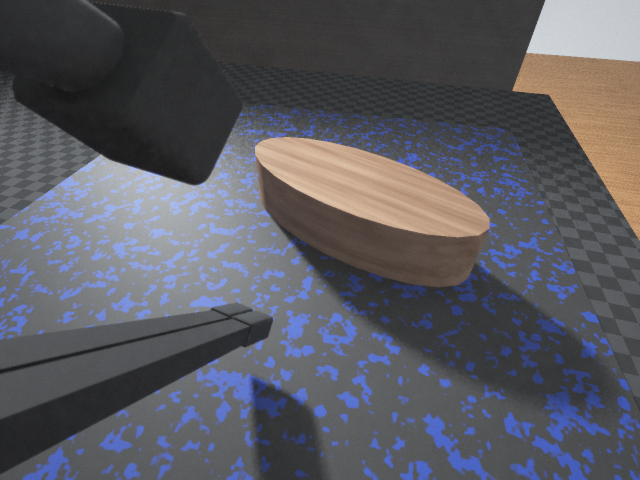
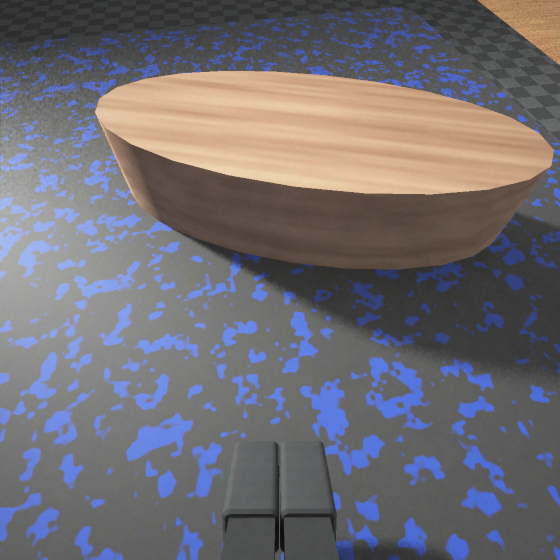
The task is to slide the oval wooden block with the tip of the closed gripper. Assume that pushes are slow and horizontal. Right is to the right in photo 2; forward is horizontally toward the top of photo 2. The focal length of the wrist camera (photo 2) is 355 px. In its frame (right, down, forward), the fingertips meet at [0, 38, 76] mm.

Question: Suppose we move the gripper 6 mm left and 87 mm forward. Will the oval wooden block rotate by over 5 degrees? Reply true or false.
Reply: true

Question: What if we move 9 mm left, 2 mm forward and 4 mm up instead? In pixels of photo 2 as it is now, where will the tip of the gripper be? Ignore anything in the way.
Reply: [237, 444]

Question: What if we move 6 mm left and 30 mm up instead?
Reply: [236, 428]

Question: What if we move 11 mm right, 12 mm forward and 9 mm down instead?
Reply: [320, 411]
